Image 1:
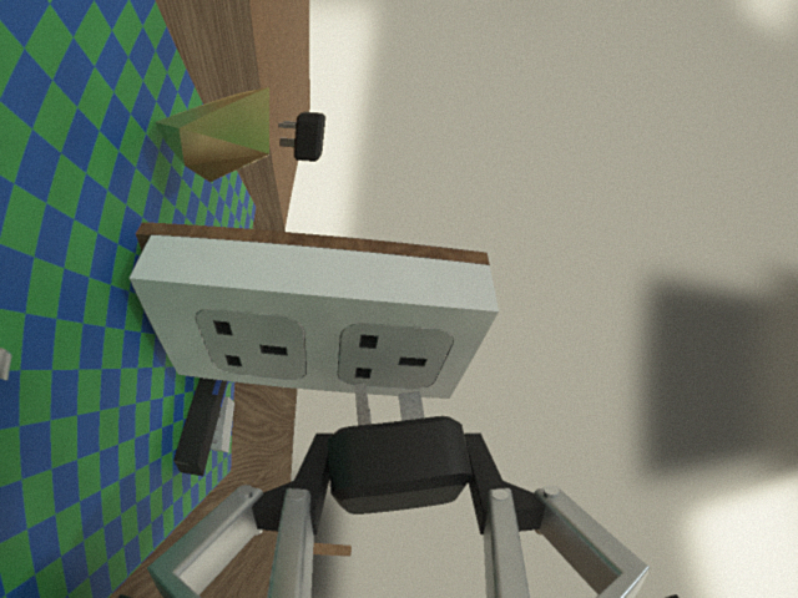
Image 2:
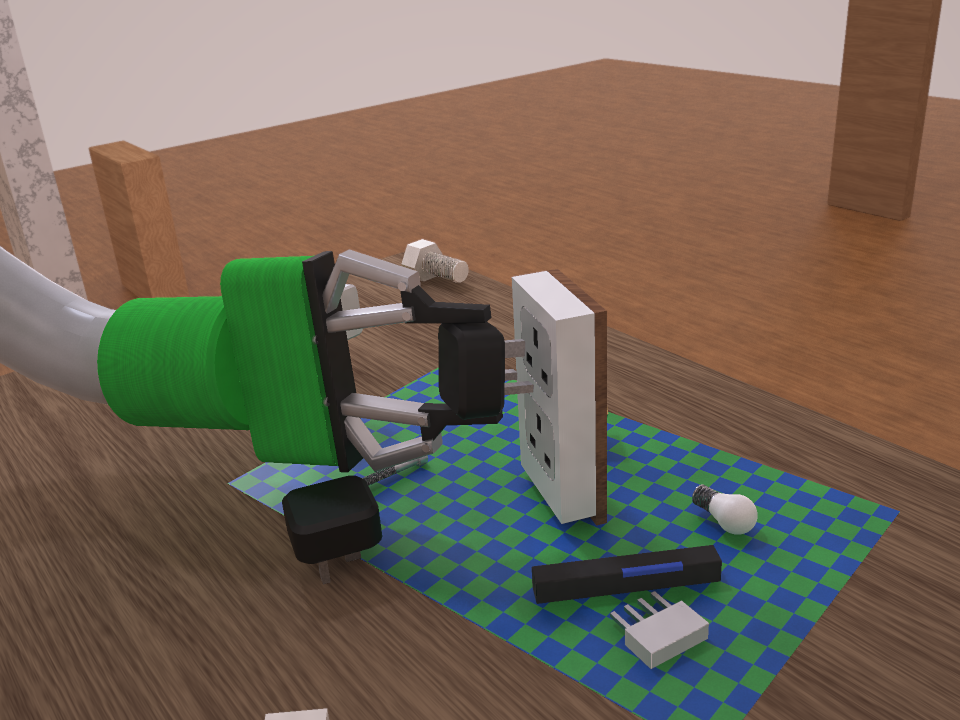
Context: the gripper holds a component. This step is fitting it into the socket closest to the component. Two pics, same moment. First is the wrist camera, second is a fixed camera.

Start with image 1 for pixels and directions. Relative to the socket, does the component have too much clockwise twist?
No.
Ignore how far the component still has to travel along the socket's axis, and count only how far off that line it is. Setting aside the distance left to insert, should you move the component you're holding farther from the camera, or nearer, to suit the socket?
Nearer
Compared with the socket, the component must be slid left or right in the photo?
Right
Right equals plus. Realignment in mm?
1.1 mm
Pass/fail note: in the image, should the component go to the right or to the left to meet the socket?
To the right
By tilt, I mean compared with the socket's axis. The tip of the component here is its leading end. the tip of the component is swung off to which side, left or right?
left
